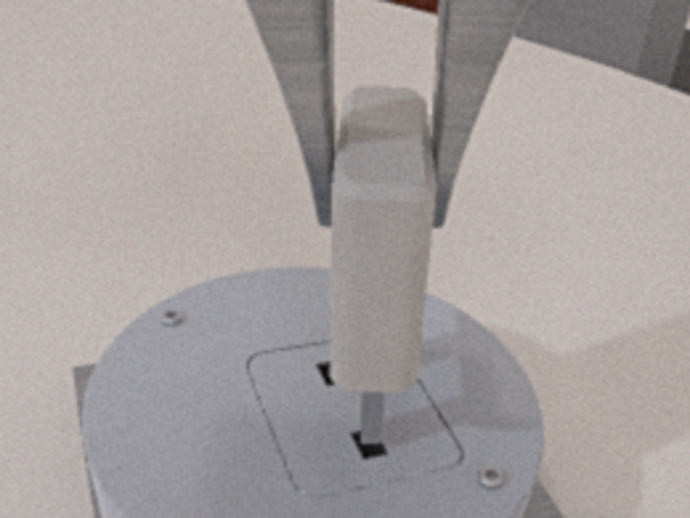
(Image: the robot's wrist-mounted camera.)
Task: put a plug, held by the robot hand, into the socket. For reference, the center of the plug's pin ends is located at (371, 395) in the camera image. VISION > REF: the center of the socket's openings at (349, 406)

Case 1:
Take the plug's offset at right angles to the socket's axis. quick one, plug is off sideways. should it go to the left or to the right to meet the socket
to the left

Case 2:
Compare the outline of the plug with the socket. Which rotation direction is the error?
Clockwise

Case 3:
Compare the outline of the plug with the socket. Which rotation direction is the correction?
Counterclockwise

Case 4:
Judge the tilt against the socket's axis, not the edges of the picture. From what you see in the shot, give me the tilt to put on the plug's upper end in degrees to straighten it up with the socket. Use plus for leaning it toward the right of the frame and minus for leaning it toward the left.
3°

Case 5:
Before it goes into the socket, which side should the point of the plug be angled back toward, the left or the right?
It should be angled back toward the left.

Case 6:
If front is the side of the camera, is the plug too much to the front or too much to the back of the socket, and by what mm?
Too much to the back, 2.1 mm.

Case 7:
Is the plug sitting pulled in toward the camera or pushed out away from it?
Pushed out away from the camera, 2.1 mm.
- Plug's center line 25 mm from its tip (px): (375, 296)
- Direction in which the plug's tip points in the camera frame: [-0.08, 0.74, 0.67]
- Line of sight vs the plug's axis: 47°
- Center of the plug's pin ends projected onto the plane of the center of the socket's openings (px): (370, 402)
